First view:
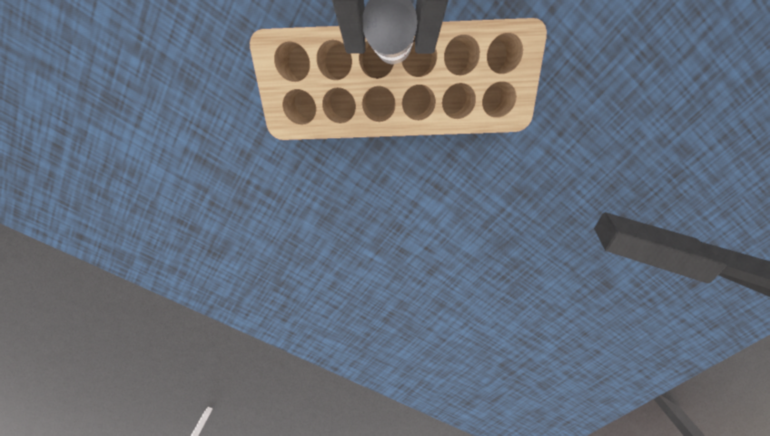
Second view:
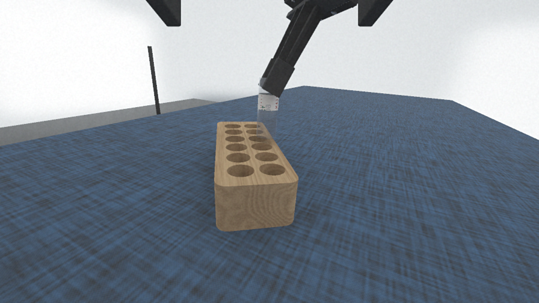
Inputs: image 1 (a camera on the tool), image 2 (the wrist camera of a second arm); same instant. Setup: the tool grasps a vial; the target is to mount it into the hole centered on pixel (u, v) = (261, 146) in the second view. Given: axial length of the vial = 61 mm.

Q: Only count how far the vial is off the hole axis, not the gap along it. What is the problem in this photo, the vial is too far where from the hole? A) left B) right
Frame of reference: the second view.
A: B

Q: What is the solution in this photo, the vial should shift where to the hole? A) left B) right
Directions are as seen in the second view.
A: A

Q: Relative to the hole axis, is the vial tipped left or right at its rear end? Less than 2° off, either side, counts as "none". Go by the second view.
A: none

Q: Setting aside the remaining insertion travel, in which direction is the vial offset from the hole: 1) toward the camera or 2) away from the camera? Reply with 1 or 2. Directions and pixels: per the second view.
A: 2

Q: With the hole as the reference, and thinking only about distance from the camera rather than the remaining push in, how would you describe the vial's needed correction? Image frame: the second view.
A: Closer to the camera
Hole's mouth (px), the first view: [419, 57]
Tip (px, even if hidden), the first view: [393, 43]
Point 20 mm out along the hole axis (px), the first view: [422, 54]
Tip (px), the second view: [266, 136]
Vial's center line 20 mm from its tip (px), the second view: [267, 118]
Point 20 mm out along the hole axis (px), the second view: [262, 128]
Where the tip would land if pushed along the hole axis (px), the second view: [265, 141]
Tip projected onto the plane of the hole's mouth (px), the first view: [393, 44]

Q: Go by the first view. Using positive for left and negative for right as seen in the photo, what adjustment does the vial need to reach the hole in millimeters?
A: -16 mm

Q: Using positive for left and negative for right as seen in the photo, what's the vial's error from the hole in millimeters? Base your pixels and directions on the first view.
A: +16 mm

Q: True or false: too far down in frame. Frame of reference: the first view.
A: False

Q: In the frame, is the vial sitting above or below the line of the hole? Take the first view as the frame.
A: Above

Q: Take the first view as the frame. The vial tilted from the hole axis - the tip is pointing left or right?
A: Right
